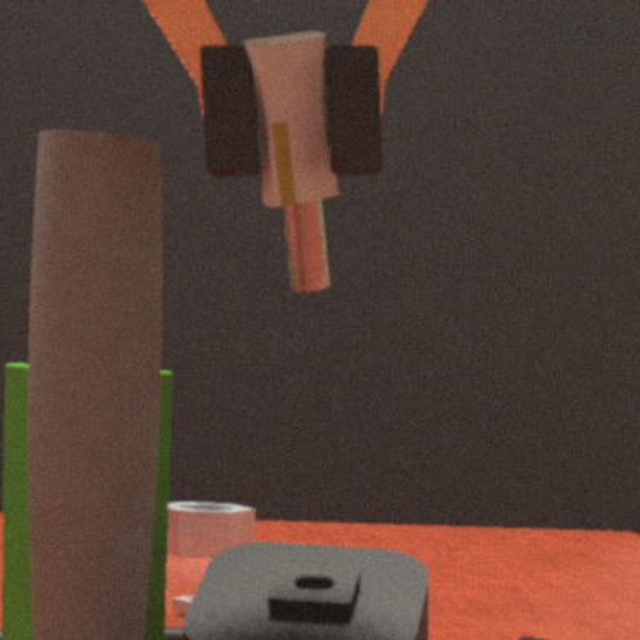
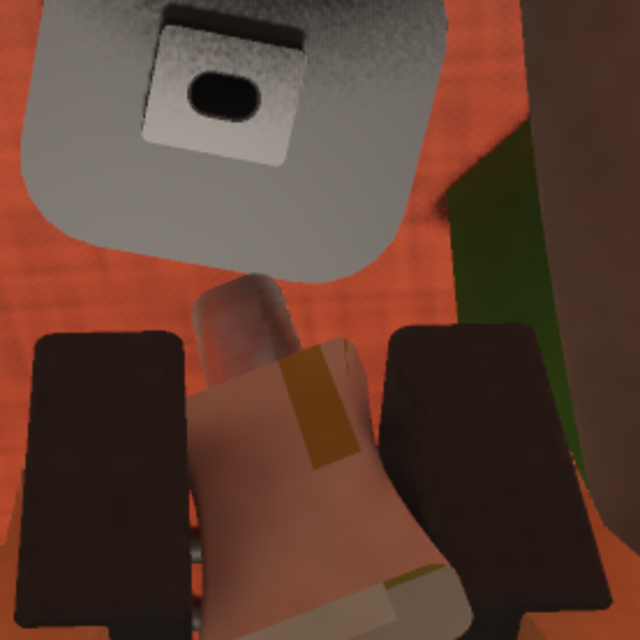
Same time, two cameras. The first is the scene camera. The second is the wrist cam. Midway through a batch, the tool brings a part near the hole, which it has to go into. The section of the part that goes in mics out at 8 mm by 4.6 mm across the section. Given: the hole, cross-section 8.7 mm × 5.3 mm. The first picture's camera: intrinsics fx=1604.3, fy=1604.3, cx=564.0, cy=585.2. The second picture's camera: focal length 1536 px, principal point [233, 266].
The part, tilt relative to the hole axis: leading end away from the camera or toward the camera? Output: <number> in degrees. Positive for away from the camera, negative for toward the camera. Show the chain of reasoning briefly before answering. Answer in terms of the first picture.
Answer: Leading end at [310, 287]
30 mm back along its center line: [295, 140]
If it were straight, that would be at [305, 141]
The difference has a component of 1.1 px away from the camera
At about 1.57 px/mm, that's 1.1 / 1.57 = 0.7 mm
Its back end leans asin(0.7 / 30) = 1° that way, so its leading end points toward the camera
Answer: -1
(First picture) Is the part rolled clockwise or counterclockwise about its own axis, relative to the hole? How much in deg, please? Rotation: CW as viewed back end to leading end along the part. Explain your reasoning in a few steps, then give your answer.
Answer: Across its leading end, its midline runs from [292, 291] to [328, 283]
Matched to the hole, that would run from [291, 287] to [329, 287]
So it's rolled about 33° counterclockwise
Answer: counterclockwise, 33 degrees
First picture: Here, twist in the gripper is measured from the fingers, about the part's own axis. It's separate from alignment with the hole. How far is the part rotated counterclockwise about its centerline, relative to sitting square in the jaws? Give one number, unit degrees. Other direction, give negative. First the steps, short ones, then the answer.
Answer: Across its leading end, its midline runs from [292, 291] to [328, 283]
Square in the fingers, that would run from [291, 288] to [330, 285]
So it's rolled about 21° counterclockwise
Answer: 21
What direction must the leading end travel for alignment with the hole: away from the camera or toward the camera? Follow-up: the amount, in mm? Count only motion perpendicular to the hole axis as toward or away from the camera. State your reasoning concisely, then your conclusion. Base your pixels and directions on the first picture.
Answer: The first picture: leading end at [310, 287], hole at [314, 582]
The second picture: leading end at [236, 304], hole at [224, 96]
Let g be the gap along the axis, d the offset away from the first picture's camera, and s the offset to the right in the first picture
s ≈ 1.7 mm
In the first picture it looks 60.2 mm out along the axis: 0.85 g + 0.53 d = 60.2
In the second picture it looks 17.3 mm out along the axis: 0.23 g + 0.96 d - 0.17 s = 17.3
Solving: g = 69.8 mm, d = 1.6 mm
Answer: toward, 1.6 mm
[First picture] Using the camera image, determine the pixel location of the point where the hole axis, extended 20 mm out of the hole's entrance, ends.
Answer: [311, 505]
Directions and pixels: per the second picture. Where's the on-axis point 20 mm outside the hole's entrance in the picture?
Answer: [231, 136]
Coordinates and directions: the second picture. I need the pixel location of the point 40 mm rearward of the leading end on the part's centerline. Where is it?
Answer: [308, 554]
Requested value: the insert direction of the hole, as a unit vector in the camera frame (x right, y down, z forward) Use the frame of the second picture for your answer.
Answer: [-0.04, -0.33, 0.94]
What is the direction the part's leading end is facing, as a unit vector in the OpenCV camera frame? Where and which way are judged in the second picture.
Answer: [-0.11, -0.35, 0.93]
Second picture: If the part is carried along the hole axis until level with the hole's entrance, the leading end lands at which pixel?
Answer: [211, 109]
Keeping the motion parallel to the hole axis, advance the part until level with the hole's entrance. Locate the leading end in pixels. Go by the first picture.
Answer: [321, 578]
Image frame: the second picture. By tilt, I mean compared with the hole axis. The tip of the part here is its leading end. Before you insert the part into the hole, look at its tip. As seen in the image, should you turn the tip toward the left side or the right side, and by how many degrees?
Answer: The right side, 4 degrees
